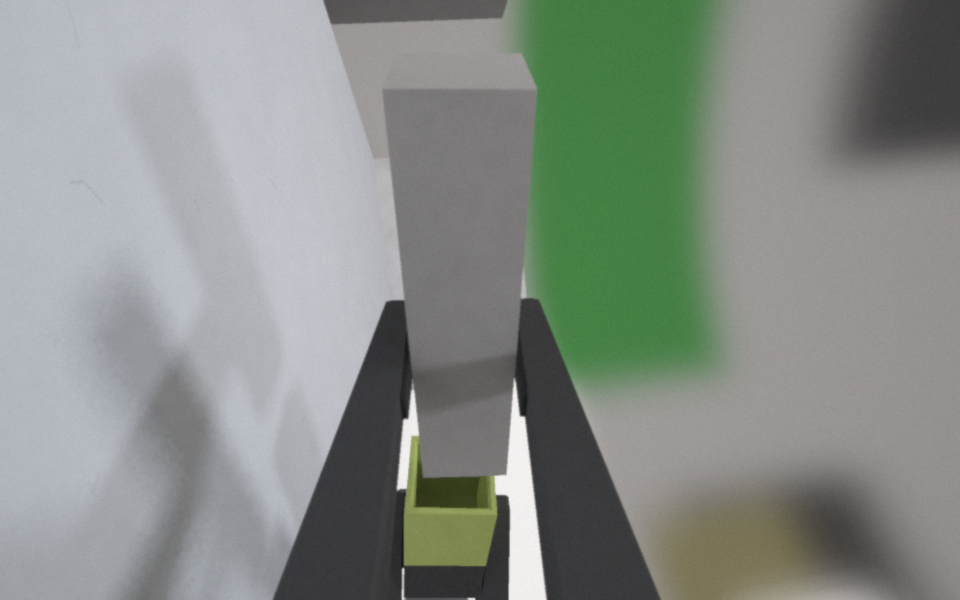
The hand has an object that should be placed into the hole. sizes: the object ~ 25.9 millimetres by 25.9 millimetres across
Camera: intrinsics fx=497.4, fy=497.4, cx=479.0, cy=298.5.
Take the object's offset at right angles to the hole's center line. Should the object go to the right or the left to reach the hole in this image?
The left

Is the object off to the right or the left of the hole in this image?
The right

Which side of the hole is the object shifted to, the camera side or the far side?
The camera side, 3.7 mm.

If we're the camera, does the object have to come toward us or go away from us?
away from us

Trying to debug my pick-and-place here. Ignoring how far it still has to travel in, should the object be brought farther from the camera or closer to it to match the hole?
Farther

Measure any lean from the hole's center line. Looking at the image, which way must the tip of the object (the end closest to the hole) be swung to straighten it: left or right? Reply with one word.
left

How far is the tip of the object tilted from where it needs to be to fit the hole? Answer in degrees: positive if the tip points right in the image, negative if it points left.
+4.9°

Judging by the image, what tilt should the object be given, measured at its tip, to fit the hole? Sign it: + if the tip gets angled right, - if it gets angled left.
-4.9°
